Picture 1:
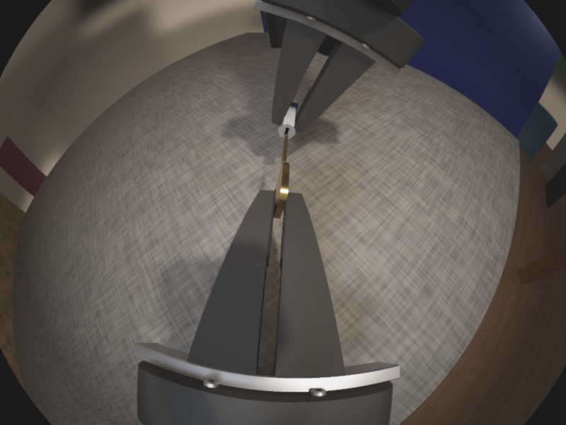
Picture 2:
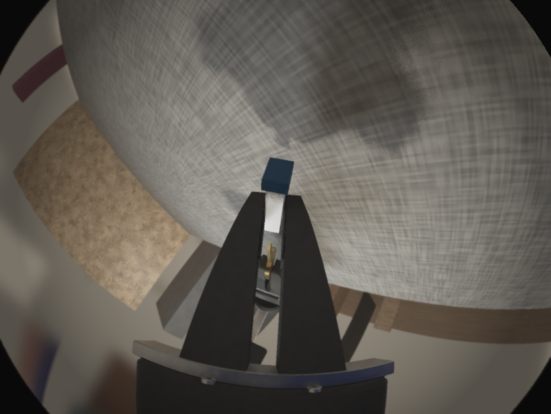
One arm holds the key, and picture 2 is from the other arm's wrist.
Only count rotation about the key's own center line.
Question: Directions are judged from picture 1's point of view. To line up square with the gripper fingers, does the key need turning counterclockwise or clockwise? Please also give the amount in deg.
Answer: 7° counterclockwise
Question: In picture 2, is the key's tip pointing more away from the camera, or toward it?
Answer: Toward
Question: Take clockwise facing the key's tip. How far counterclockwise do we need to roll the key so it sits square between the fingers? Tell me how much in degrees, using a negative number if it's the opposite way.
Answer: -7
